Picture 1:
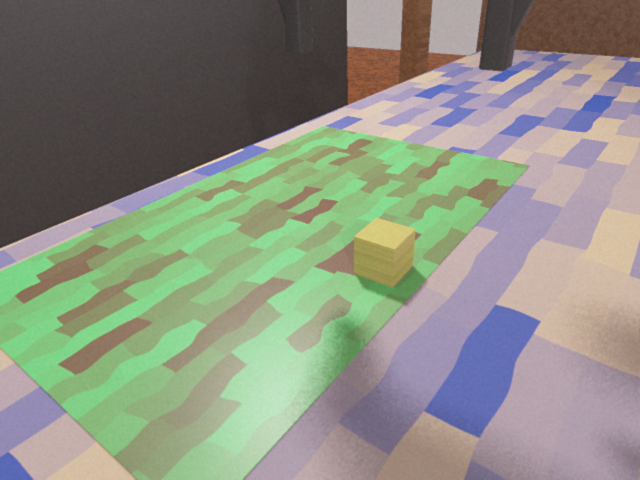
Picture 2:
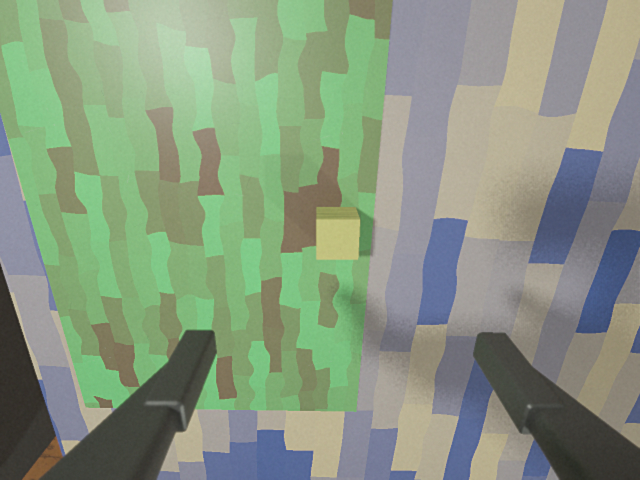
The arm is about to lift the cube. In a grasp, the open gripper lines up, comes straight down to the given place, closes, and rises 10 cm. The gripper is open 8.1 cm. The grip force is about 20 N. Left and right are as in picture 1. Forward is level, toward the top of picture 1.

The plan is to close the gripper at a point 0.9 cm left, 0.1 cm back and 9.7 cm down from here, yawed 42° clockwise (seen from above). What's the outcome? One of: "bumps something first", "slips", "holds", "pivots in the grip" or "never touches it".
slips
